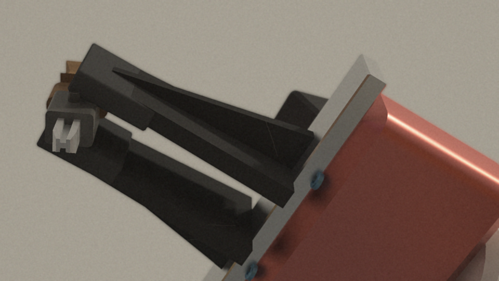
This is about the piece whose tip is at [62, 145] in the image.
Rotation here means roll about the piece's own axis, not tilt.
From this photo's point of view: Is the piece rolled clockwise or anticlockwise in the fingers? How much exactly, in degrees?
Anticlockwise, 25°

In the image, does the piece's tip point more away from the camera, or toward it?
Toward

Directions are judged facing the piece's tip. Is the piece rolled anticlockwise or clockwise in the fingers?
Anticlockwise
